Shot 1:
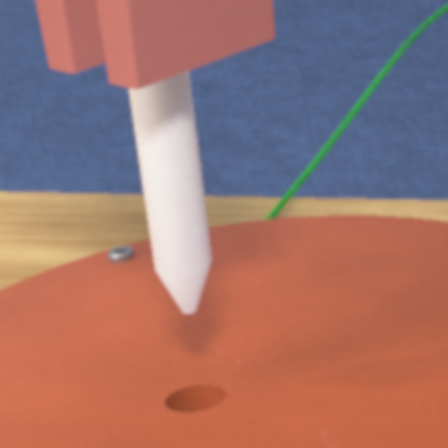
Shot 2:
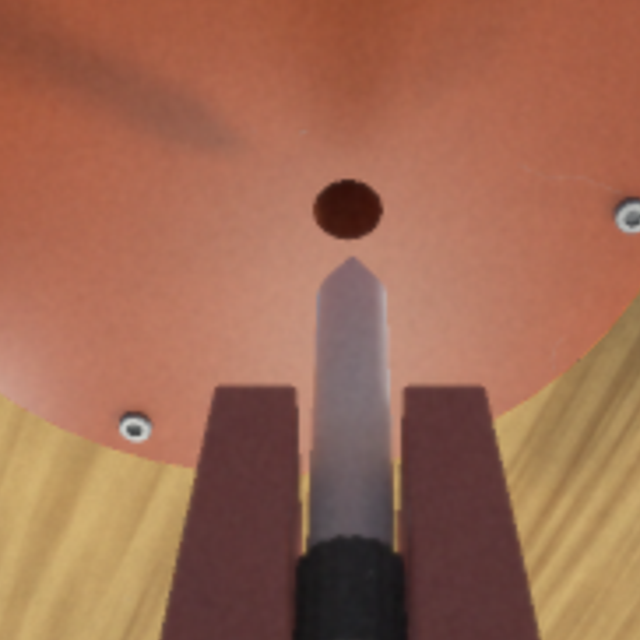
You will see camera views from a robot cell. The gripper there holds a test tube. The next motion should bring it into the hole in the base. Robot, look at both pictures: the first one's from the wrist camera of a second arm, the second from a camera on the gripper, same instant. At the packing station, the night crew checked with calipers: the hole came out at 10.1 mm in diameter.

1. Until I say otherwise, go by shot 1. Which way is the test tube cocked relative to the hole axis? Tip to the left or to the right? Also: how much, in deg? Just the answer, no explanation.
Right, 0.3°

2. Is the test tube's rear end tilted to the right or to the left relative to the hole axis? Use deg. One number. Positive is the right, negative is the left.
-0.3
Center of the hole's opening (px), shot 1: (195, 398)
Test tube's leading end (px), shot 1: (189, 311)
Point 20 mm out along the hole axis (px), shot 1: (180, 286)
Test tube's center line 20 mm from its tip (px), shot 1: (173, 190)
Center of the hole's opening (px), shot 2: (347, 210)
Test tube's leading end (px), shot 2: (351, 264)
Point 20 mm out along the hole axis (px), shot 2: (347, 286)
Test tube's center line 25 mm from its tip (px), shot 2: (351, 380)
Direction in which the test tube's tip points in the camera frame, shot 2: [0.00, -0.60, 0.80]
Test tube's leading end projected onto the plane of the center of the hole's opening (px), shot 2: (351, 205)
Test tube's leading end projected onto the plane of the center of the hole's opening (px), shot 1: (200, 397)

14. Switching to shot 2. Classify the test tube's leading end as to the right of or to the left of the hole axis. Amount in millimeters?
Right, 0.5 mm
